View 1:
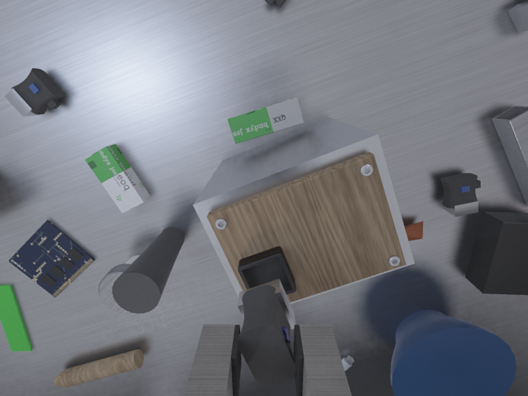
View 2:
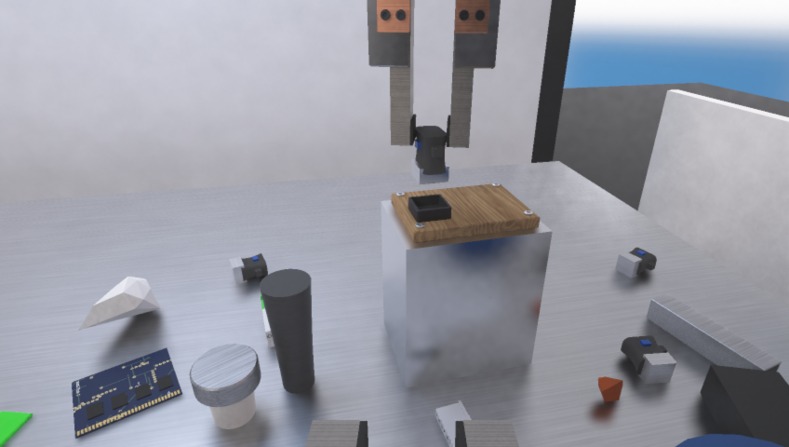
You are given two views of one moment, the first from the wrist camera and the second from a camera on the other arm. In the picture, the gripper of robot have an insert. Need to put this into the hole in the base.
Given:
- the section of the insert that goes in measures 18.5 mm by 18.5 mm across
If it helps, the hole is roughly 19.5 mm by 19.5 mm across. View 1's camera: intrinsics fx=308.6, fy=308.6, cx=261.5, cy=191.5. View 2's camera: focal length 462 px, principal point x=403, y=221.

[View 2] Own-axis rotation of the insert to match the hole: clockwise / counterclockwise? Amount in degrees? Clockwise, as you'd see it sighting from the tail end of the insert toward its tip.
0°
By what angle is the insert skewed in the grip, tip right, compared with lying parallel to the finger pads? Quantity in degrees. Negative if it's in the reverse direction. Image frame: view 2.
0
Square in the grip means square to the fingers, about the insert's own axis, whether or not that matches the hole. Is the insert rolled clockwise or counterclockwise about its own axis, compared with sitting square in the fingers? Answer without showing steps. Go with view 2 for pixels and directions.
counterclockwise
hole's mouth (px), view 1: x=267, y=280
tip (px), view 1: x=267, y=301
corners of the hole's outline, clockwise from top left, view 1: x=241, y=270, x=278, y=257, x=292, y=290, x=256, y=302
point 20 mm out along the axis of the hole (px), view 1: x=267, y=307
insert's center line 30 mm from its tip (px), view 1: x=267, y=356
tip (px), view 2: x=429, y=178
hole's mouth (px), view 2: x=429, y=201
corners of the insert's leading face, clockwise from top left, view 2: x=412, y=174, x=438, y=172, x=447, y=182, x=420, y=184
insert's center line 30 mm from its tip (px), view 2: x=430, y=131
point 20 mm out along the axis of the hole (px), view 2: x=430, y=172
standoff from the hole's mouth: 16.1 mm
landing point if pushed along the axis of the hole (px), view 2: x=429, y=201
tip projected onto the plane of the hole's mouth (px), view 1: x=266, y=280
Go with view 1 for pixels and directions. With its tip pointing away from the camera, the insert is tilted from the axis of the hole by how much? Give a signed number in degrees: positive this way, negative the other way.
0
